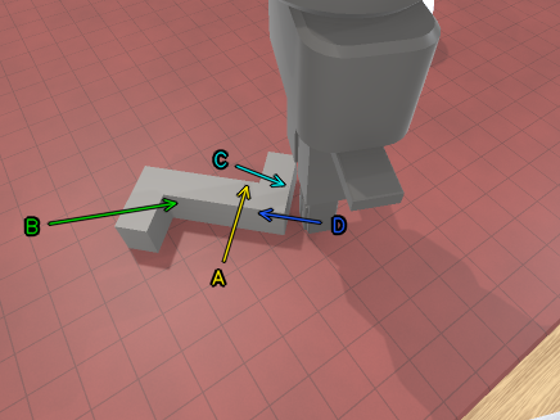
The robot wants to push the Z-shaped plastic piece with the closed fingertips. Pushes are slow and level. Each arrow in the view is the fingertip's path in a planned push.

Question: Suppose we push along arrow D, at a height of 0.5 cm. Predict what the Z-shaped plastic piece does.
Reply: It slides along with almost no turn.
